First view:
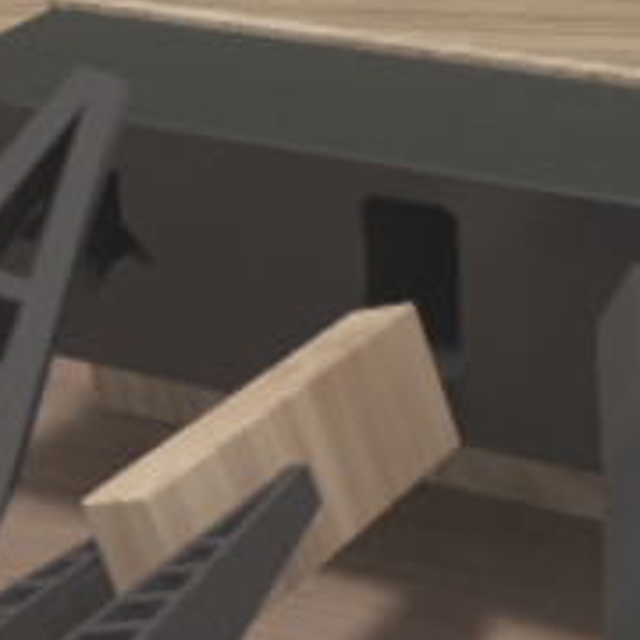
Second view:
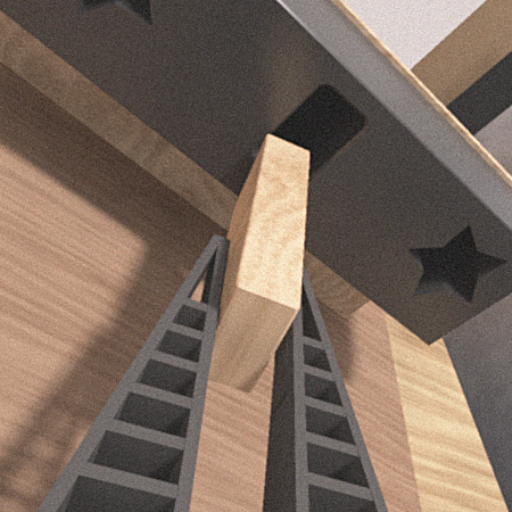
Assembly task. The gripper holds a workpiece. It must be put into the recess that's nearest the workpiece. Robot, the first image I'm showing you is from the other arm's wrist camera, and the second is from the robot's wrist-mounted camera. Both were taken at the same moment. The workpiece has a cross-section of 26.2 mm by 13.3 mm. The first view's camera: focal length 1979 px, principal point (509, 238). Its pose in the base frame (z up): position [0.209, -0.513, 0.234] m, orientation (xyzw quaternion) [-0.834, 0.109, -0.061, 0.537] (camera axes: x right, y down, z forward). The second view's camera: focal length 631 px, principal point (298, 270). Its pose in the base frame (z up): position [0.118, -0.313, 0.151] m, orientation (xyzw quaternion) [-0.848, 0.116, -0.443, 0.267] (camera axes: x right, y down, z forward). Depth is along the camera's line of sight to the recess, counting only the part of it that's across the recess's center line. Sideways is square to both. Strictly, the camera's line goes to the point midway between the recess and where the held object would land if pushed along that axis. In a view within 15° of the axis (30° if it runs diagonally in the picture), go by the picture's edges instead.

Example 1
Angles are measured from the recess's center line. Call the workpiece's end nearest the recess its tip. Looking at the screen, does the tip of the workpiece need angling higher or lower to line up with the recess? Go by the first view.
Higher
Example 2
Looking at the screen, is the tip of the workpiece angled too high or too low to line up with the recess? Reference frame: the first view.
Too low
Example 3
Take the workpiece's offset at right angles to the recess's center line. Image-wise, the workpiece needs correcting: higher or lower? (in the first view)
Higher
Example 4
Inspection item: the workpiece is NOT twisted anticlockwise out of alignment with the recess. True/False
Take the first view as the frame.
False
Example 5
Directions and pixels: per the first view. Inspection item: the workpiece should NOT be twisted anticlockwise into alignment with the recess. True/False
True
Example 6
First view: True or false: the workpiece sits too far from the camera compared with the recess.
True
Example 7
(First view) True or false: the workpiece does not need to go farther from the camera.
True
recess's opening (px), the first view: (409, 287)
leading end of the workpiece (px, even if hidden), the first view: (407, 378)
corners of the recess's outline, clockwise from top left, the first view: (359, 195), (454, 211), (459, 377), (367, 358)
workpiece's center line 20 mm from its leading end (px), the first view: (343, 427)
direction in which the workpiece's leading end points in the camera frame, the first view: [0.47, -0.34, 0.82]
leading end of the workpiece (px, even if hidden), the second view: (271, 180)
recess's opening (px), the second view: (309, 140)
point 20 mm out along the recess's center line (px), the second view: (308, 176)
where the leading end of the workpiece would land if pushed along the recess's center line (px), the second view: (271, 175)
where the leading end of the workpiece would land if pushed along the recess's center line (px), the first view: (413, 371)
